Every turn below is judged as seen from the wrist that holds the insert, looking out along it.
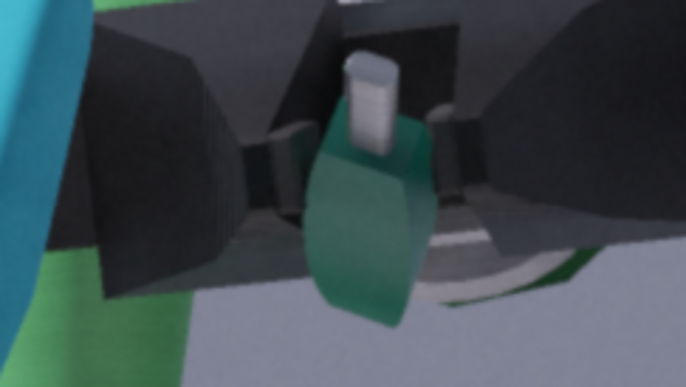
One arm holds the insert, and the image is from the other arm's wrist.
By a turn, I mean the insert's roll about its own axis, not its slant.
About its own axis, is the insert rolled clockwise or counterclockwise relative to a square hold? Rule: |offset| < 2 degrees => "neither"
counterclockwise
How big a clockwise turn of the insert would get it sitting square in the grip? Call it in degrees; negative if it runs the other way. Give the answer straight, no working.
+24
